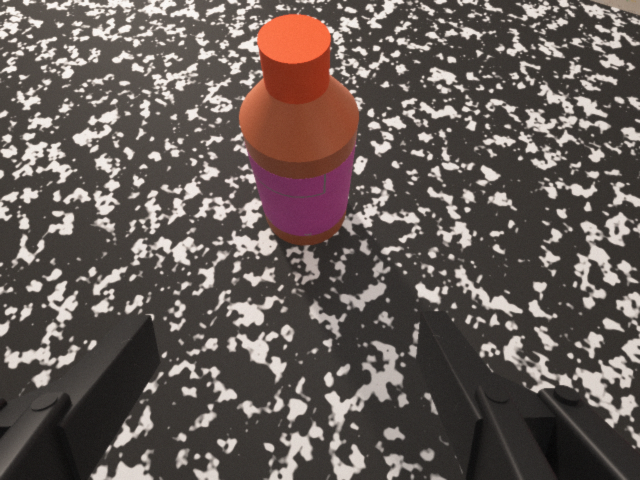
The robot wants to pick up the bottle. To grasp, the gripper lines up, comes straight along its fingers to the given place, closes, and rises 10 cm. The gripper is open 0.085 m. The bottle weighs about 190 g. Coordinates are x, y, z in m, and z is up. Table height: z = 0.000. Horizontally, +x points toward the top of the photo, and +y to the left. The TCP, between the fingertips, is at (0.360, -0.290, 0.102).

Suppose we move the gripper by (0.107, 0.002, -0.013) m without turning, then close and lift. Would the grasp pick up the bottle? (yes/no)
yes

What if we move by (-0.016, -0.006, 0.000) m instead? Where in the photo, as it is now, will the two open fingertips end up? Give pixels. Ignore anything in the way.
(164, 394) and (442, 390)

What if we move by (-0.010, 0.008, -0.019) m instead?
(150, 376) and (386, 372)

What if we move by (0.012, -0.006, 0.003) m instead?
(178, 301) and (434, 297)

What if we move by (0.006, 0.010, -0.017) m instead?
(150, 330) and (378, 327)
